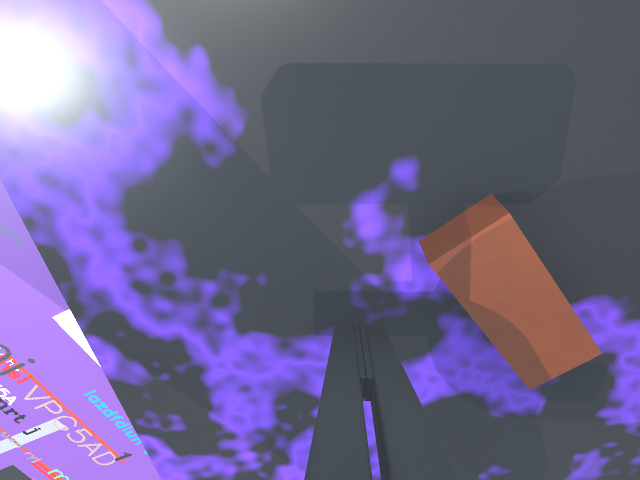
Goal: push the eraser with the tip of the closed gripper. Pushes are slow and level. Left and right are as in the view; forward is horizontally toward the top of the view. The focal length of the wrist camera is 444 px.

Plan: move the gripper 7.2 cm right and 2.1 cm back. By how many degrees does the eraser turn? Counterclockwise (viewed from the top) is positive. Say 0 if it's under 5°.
16
